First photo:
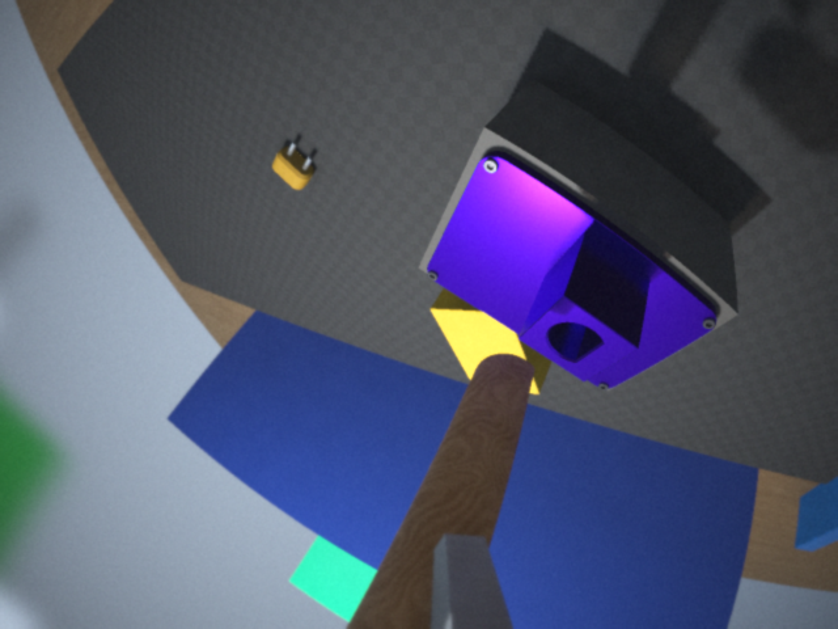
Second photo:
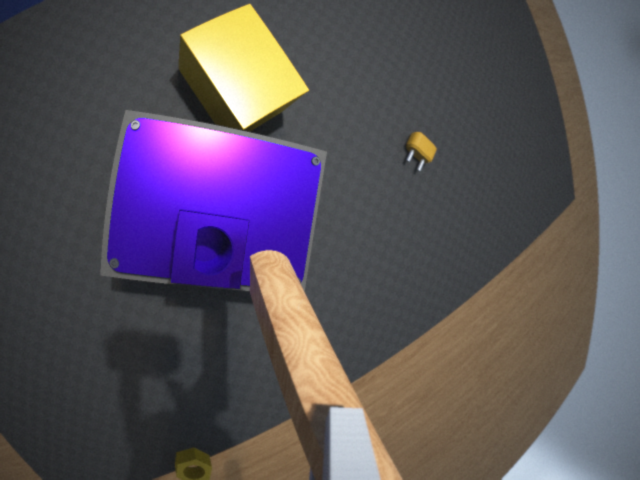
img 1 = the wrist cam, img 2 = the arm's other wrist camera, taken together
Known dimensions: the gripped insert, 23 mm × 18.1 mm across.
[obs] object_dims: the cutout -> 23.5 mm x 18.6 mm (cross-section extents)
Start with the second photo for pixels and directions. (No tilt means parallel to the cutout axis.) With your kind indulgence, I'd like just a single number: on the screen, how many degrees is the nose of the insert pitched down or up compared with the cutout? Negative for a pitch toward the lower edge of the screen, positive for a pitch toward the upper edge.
+26°
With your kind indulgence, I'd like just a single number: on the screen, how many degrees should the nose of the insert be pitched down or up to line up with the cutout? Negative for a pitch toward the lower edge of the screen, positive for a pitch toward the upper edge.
-26°
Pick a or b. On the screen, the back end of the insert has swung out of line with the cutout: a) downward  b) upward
a
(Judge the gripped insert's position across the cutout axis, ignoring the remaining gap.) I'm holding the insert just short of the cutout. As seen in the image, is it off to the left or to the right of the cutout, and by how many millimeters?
To the right, 19.9 mm
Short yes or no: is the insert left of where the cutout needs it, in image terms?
No
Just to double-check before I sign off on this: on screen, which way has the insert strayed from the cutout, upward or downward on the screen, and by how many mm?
Downward, 5.4 mm
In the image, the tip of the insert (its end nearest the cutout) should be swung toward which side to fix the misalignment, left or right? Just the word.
left
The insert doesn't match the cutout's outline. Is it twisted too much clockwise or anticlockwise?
anticlockwise
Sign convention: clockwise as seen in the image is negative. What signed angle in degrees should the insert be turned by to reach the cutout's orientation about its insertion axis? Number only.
-13
